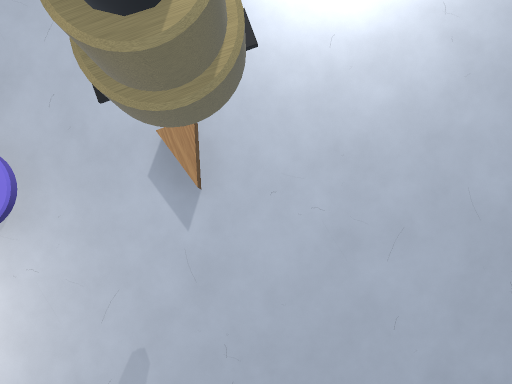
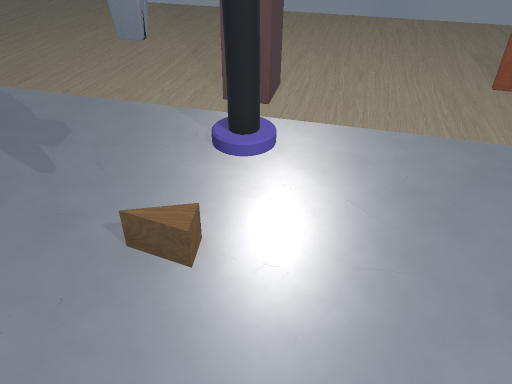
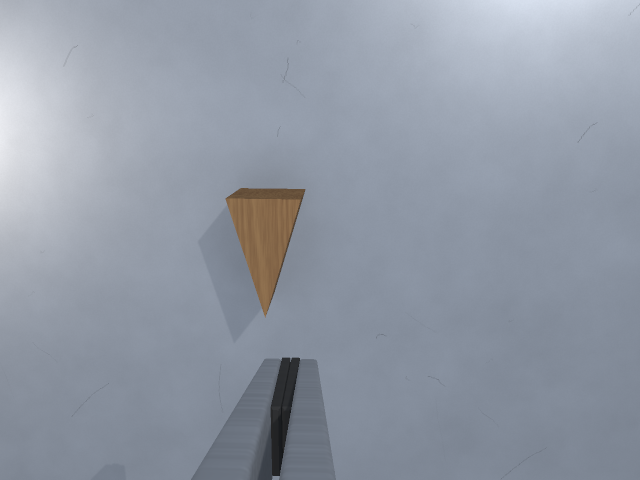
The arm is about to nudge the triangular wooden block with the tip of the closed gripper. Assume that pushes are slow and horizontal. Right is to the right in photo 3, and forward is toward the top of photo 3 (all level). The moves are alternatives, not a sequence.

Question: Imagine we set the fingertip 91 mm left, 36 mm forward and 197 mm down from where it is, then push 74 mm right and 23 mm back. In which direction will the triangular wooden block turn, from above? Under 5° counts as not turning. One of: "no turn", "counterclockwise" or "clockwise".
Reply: clockwise

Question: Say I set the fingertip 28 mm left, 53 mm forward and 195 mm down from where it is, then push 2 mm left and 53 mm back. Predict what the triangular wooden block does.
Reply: It slides along with almost no turn.
